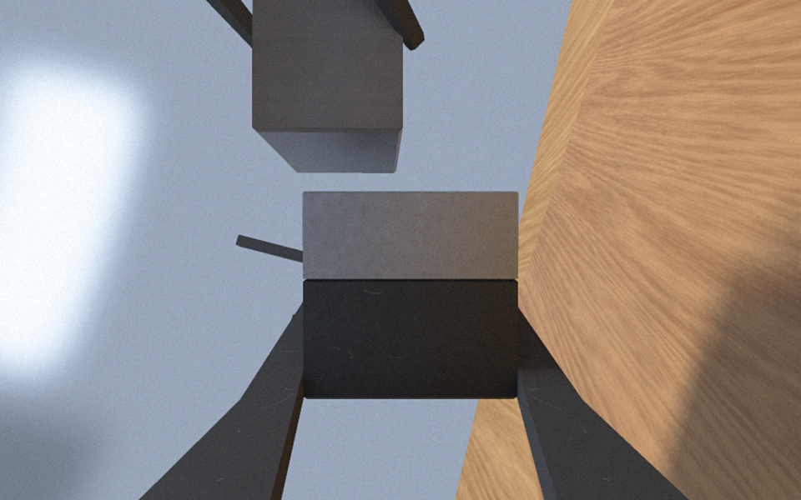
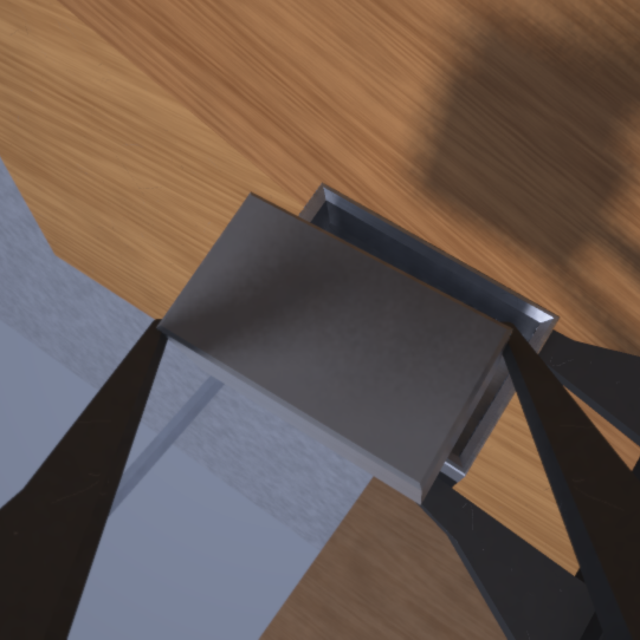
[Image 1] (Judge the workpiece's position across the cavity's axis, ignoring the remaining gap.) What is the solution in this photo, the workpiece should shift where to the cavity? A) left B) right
B

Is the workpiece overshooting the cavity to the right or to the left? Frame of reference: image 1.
left

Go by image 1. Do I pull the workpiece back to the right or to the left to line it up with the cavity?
right

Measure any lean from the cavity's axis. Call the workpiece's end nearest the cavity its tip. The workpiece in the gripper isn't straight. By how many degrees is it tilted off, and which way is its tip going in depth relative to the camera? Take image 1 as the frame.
3°, tip toward the camera

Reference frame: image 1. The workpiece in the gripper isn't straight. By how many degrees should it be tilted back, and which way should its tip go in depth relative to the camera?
3°, tip away from the camera

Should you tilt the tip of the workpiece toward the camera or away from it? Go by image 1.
away
